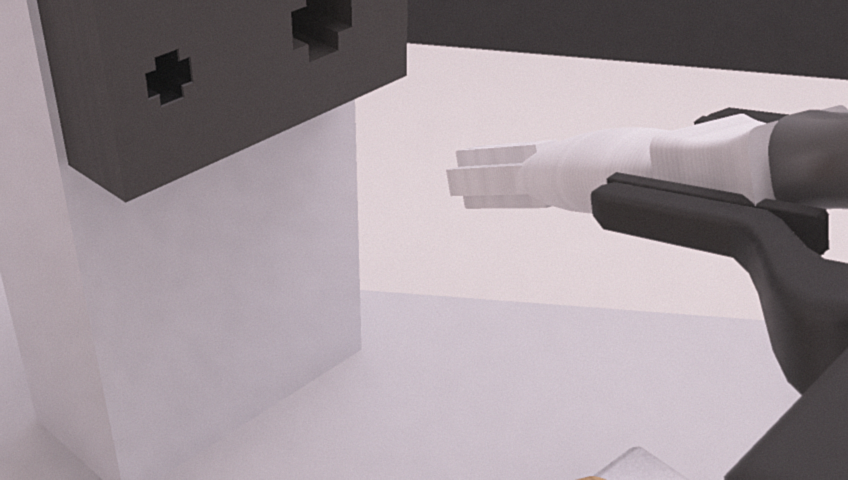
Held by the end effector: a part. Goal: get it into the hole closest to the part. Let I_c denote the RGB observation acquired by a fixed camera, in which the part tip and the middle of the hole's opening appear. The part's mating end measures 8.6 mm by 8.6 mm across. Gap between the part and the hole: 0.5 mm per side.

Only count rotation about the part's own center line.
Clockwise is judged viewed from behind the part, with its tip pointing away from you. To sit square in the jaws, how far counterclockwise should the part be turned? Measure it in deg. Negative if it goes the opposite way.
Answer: 12
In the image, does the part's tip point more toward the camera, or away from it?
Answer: away
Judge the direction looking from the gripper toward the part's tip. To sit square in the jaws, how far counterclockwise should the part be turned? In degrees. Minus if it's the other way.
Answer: 12
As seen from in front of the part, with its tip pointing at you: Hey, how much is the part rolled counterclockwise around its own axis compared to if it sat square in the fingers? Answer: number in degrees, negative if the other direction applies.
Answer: 12
